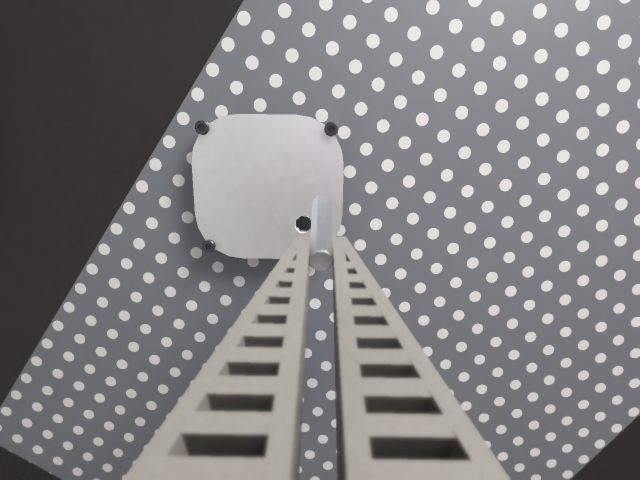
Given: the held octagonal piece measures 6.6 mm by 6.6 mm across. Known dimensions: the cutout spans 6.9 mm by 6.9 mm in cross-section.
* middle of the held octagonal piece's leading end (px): (321, 203)
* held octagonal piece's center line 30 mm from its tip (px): (321, 249)
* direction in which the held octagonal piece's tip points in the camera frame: [0.01, -0.52, 0.85]

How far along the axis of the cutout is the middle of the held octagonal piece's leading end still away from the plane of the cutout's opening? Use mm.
Hard to tell when looking along the axis: about 12 to 28 mm. A look from the side would help.
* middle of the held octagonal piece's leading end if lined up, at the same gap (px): (300, 235)
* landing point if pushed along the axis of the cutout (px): (321, 196)

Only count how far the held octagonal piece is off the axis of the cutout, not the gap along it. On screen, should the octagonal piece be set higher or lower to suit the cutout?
lower

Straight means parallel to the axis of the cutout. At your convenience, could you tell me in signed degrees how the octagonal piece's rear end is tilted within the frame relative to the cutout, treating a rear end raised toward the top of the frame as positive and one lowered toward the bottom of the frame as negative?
-19°

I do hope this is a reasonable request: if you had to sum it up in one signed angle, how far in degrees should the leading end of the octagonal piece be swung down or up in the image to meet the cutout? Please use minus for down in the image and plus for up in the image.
-19°
